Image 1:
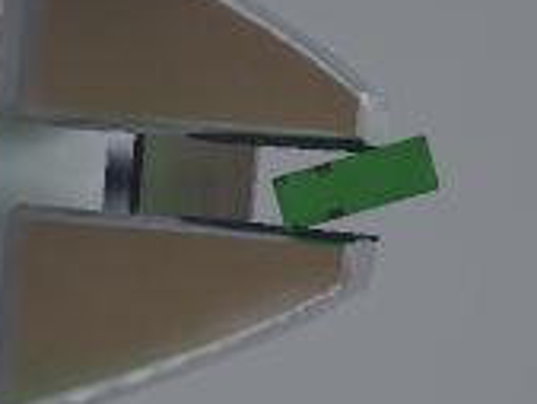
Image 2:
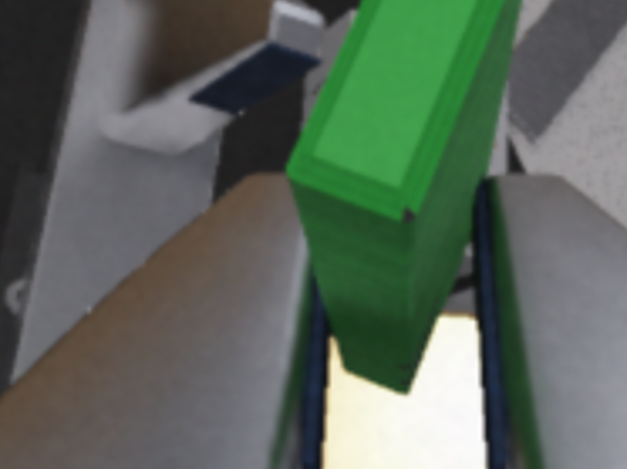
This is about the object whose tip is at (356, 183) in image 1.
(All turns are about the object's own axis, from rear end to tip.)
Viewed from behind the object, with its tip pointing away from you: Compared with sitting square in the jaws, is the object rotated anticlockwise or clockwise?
Clockwise
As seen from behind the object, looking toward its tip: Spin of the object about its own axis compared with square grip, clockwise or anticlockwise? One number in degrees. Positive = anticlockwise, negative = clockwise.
-22
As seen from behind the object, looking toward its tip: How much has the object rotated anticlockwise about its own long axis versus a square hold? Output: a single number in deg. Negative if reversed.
-22
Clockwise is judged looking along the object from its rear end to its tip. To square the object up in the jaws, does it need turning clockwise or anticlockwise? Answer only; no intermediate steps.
Anticlockwise
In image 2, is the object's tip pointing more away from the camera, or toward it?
Away
